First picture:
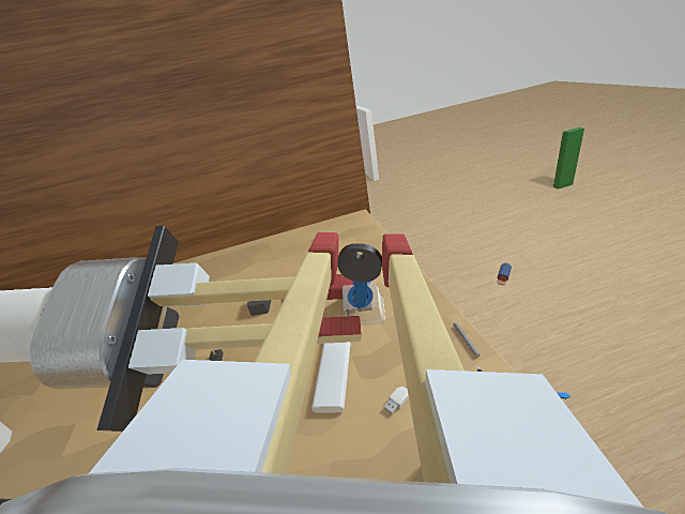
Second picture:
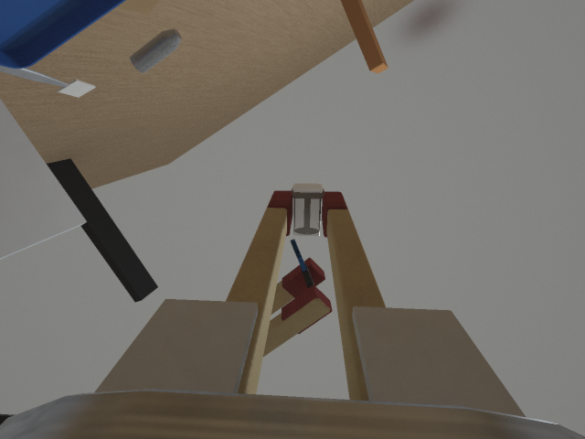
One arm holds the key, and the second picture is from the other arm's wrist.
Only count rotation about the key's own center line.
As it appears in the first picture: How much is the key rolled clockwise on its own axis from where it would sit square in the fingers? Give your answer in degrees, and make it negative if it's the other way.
6
